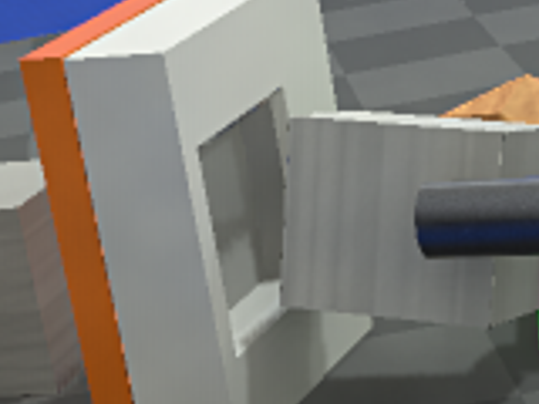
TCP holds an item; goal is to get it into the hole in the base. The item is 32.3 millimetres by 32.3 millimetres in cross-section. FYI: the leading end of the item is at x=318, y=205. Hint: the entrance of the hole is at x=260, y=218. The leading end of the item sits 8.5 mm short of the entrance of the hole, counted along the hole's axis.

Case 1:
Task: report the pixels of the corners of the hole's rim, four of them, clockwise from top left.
x=204, y=155, x=280, y=99, x=311, y=275, x=239, y=342
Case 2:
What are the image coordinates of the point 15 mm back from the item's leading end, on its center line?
x=399, y=212
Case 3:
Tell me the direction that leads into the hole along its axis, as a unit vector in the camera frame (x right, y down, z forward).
[-0.92, 0.00, 0.38]
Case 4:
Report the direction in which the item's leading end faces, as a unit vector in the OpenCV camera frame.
[-0.94, -0.12, 0.32]
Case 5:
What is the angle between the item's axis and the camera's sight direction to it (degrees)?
69 degrees
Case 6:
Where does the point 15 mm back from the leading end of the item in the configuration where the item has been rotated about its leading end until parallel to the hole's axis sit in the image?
x=397, y=202
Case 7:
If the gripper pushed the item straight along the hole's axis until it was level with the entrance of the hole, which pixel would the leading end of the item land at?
x=274, y=207
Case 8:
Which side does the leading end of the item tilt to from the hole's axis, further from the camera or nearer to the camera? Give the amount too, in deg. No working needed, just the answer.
Nearer, 3 degrees
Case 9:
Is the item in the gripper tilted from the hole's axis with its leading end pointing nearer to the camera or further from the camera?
Nearer
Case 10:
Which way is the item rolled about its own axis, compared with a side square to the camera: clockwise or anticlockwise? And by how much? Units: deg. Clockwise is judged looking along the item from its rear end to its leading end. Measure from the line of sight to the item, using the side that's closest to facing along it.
Anticlockwise, 5 degrees
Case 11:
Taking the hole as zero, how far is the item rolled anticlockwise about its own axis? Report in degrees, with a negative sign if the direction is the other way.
-15
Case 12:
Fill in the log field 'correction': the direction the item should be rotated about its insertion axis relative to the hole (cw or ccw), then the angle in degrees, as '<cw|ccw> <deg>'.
ccw 15
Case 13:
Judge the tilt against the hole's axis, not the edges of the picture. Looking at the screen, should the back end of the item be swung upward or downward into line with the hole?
upward
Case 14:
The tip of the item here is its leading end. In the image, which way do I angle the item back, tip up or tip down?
Tip down
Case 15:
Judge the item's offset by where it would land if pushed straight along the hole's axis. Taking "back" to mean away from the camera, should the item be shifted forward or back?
forward
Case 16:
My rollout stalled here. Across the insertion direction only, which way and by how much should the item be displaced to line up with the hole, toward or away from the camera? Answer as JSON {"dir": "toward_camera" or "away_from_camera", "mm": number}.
{"dir": "toward_camera", "mm": 6.0}
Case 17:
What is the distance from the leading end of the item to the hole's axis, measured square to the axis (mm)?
6.3 mm
